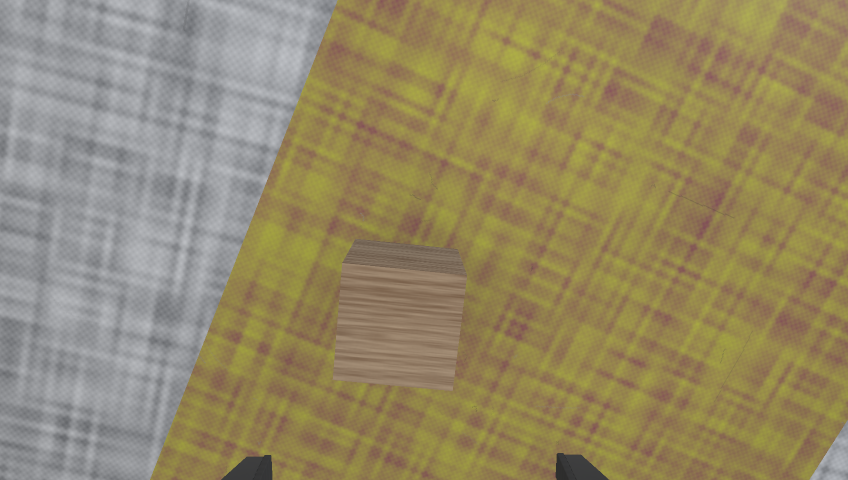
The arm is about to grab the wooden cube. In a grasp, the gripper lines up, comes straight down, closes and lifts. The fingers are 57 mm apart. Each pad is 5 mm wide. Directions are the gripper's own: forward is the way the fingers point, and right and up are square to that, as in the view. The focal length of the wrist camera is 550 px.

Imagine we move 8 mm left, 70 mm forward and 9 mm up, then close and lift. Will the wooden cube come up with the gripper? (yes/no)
yes

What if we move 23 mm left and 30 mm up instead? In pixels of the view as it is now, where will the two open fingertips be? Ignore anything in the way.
(143, 326) and (444, 325)

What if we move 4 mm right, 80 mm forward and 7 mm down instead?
(343, 347) and (507, 346)

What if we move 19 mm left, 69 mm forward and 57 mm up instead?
(259, 160) and (447, 161)

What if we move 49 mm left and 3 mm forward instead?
(32, 459) and (313, 457)
